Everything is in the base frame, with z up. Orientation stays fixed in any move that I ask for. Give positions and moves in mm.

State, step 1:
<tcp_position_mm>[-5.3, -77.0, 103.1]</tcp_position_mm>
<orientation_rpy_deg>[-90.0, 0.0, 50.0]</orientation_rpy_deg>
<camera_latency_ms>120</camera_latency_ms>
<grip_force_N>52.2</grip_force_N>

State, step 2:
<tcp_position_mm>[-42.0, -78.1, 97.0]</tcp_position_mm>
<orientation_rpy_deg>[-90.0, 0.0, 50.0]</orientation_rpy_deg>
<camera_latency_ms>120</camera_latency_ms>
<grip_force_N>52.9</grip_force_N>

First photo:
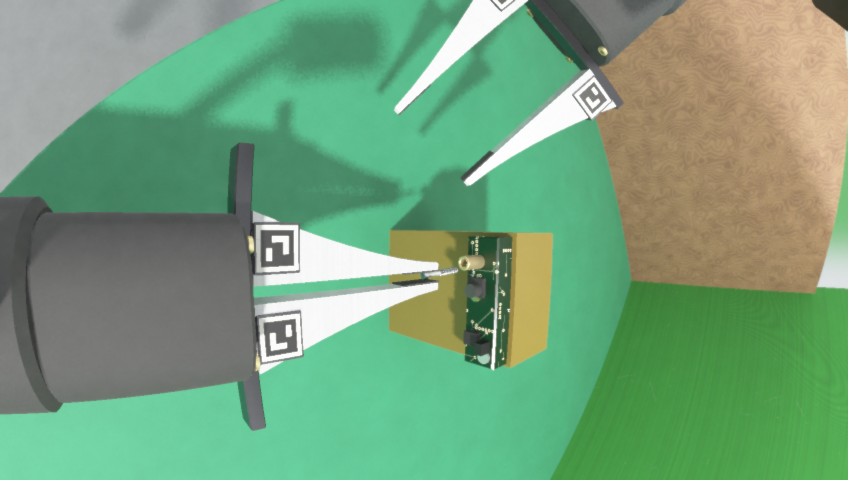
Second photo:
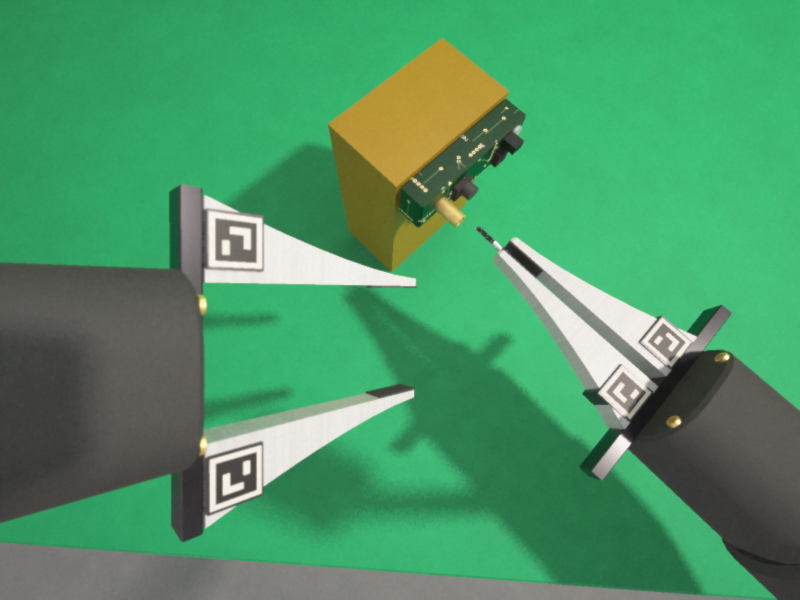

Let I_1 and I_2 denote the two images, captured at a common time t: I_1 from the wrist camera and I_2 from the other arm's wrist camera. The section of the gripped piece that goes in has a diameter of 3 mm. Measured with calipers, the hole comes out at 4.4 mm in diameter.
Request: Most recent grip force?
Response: 52.9 N
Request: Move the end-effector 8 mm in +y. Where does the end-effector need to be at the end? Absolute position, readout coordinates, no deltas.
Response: [-42.0, -70.1, 97.0]
